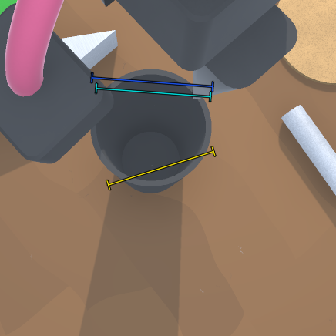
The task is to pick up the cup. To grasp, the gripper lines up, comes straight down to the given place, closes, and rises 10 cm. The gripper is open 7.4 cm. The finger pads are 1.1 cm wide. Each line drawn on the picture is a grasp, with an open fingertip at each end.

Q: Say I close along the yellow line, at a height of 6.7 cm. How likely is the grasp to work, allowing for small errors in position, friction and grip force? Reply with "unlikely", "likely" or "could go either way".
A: likely
